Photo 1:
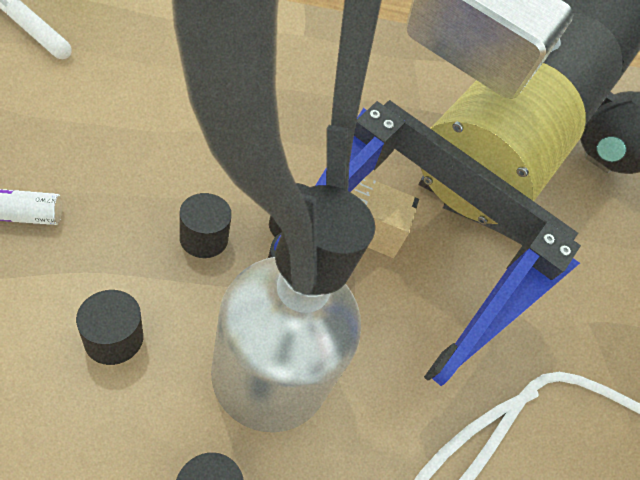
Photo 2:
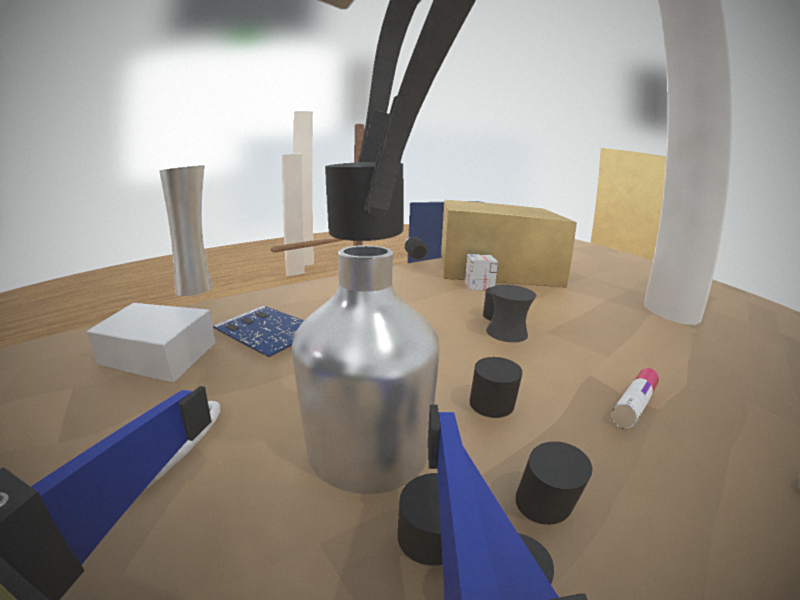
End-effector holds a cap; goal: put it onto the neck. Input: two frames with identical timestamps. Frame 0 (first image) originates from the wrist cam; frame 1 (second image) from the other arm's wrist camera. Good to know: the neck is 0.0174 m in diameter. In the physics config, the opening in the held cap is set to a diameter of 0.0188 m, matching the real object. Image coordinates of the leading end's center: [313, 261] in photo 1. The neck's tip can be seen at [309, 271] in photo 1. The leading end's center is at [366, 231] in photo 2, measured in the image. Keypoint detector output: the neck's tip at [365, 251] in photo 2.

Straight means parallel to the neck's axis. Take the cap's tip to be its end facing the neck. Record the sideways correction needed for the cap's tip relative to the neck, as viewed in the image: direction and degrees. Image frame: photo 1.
Right, 3°
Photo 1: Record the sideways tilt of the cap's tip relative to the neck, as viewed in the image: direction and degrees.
Left, 3°
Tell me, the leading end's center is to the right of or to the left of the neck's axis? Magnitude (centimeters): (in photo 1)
Left, 0.02 cm
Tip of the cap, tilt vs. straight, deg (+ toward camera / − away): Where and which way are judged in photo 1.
3°
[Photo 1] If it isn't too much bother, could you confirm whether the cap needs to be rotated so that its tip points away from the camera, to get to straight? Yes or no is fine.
Yes
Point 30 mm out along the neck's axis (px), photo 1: [332, 212]
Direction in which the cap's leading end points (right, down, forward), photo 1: [-0.29, 0.59, 0.76]
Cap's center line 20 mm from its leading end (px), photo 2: [364, 167]
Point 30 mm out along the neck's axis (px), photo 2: [367, 155]
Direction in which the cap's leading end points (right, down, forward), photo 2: [0.00, 0.90, 0.43]
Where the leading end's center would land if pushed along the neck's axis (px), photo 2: [365, 250]
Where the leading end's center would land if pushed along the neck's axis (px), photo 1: [308, 272]
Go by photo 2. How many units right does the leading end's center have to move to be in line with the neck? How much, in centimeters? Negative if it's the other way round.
-0.01
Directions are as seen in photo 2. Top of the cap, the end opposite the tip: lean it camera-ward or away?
Away
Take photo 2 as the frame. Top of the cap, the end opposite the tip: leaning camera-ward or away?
Camera-ward
